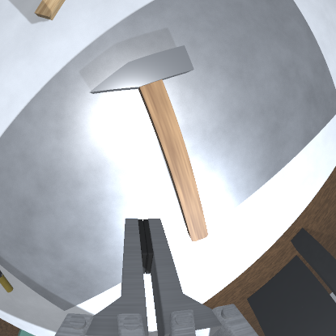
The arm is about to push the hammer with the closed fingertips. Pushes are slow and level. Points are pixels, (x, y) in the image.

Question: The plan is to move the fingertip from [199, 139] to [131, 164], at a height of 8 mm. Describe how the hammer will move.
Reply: It slides, and turns clockwise by about 40° (seen from above).
